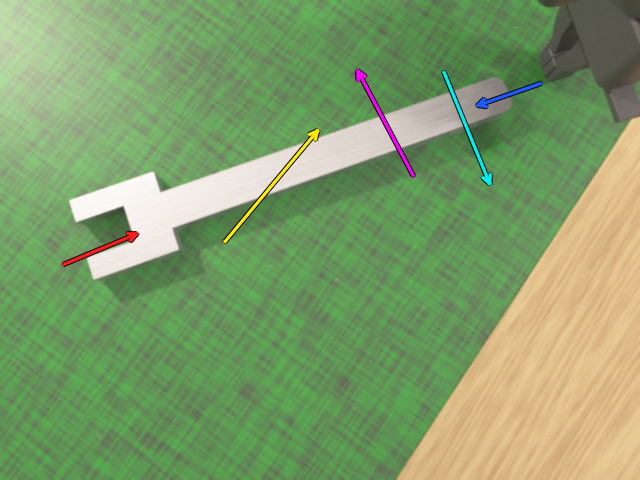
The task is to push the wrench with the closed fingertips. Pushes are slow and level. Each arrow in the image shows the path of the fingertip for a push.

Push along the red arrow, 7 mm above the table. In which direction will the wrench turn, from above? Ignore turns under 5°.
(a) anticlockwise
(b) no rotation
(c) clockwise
b
